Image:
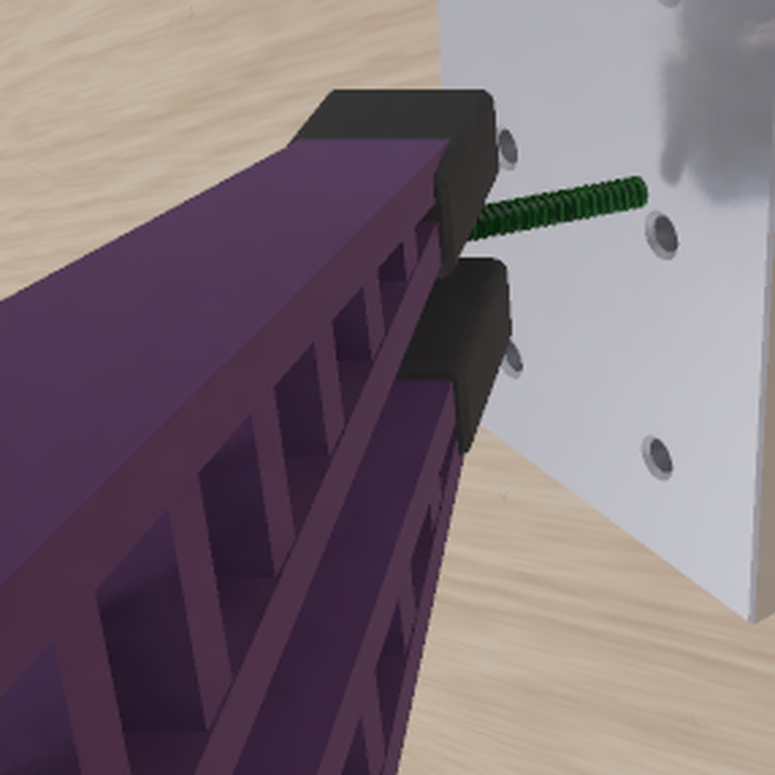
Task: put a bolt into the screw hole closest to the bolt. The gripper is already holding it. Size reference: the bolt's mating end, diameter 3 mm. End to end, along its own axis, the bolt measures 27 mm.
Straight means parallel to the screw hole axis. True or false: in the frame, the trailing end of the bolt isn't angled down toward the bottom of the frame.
True

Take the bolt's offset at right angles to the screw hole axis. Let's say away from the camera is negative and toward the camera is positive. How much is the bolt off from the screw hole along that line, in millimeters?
+3.1 mm

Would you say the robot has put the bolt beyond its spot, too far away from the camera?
No

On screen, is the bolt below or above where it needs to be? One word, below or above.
above

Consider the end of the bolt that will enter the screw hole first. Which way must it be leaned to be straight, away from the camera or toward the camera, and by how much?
Away from the camera, 3°
